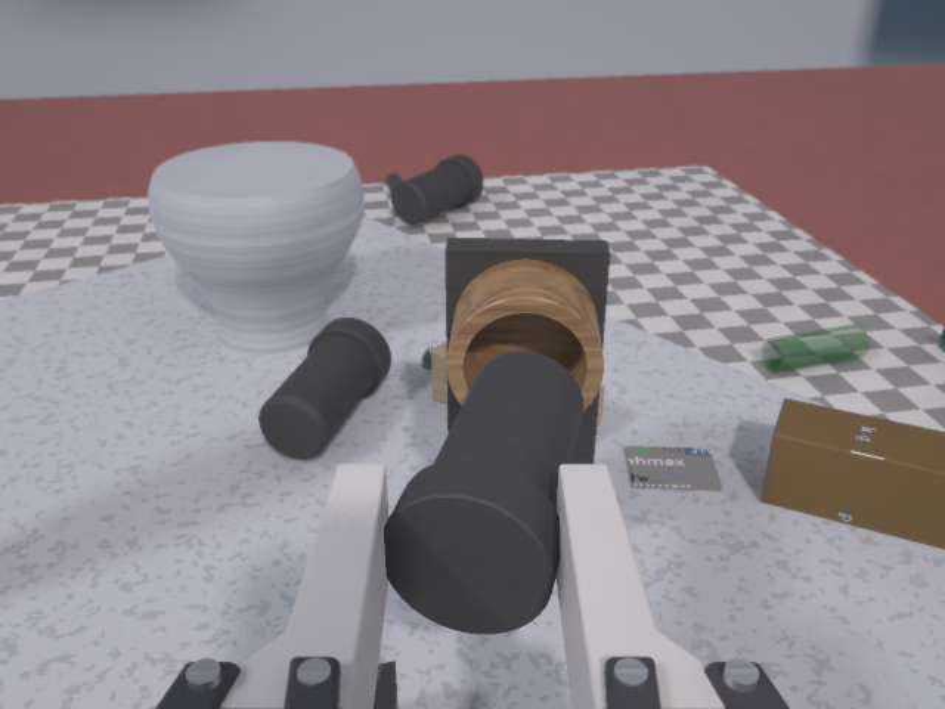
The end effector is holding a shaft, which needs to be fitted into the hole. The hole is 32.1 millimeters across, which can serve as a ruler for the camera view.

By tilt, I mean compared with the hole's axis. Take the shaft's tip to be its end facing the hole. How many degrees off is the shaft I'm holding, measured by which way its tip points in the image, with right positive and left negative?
11.2°

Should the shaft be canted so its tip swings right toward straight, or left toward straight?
Left

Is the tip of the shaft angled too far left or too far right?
Too far right

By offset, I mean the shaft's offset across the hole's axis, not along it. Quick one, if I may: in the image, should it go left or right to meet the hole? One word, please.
left

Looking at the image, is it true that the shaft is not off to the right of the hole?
No
